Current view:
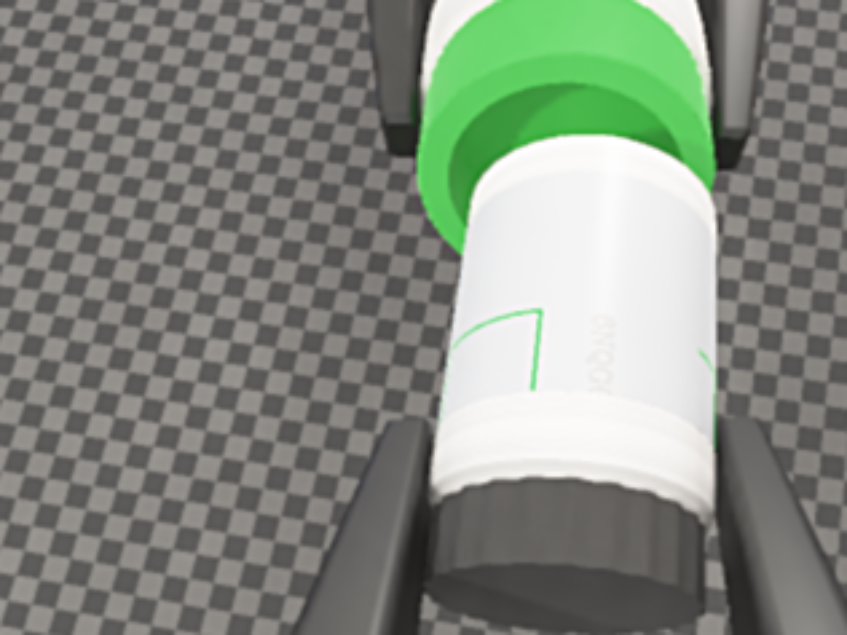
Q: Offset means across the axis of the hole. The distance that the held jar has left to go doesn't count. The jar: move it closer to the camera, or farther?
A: Farther
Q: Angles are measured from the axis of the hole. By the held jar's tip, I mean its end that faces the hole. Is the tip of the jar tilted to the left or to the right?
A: The tip is tilted to the right.
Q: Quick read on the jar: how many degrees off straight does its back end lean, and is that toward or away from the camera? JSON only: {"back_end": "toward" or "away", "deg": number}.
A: {"back_end": "away", "deg": 9}
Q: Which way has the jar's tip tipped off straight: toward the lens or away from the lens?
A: Toward the lens, by 9°.
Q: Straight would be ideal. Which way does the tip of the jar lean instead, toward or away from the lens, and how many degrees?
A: Toward the lens, 9°
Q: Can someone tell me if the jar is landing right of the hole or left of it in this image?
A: It's landing right of it.
